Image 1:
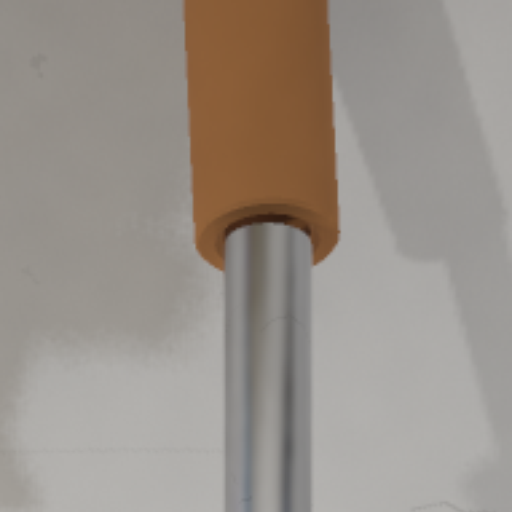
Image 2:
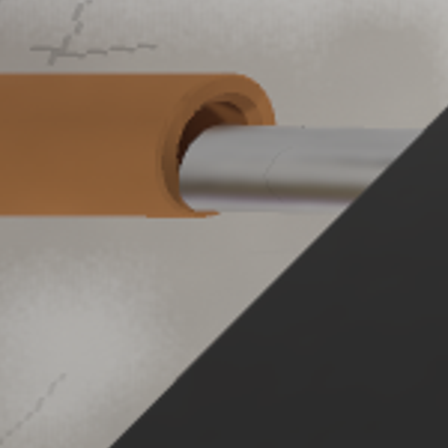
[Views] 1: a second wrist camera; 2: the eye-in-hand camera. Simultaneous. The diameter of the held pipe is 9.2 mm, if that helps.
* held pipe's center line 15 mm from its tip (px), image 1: (268, 388)
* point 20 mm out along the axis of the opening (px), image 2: (391, 144)
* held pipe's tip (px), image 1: (268, 246)

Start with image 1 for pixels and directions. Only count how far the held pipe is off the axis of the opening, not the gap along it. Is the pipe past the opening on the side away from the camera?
No
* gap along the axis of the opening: 2.6 mm
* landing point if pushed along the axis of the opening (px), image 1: (266, 222)

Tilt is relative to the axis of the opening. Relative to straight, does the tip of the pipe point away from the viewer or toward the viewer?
toward

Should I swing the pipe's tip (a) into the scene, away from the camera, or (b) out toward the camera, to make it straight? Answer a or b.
a
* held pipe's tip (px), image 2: (214, 167)
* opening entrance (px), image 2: (222, 143)

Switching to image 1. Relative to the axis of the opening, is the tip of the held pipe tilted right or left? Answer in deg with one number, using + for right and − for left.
3

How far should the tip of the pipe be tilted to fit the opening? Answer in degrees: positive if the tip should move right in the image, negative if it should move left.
-3°
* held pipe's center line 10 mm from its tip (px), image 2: (304, 169)
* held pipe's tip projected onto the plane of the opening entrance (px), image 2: (191, 167)
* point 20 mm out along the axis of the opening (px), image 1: (276, 422)
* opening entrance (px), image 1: (267, 243)
